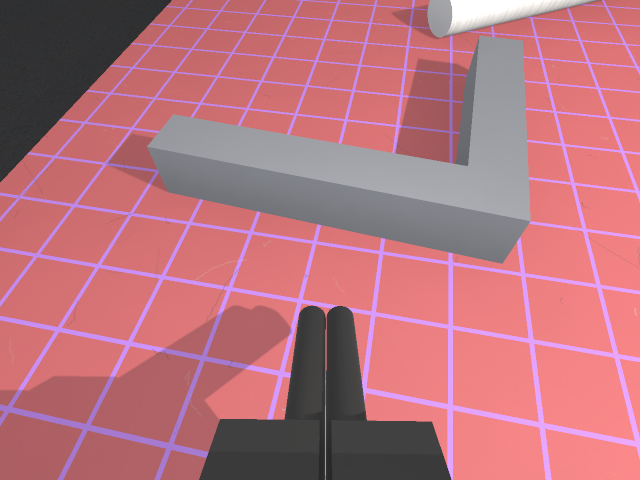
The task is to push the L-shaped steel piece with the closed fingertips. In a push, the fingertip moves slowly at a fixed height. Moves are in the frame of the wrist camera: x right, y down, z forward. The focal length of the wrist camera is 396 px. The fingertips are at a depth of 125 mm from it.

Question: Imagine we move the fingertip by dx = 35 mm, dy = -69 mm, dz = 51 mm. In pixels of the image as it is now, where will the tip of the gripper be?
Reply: [404, 141]

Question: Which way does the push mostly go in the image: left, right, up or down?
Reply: up

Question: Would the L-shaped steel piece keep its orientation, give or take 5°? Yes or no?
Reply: Yes

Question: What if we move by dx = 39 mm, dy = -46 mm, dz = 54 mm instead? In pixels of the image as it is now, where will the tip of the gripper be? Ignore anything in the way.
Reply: [410, 194]

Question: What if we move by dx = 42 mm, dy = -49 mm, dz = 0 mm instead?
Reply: [457, 164]

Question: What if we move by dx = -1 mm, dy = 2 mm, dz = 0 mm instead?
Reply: [322, 326]

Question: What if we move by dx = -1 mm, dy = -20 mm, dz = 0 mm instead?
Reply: [323, 256]

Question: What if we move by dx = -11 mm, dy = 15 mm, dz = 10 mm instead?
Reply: [291, 356]

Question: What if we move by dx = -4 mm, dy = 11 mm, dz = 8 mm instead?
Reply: [314, 347]

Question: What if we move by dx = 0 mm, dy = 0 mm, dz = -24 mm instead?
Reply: [329, 337]

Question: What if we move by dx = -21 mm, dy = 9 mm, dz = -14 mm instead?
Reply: [251, 360]
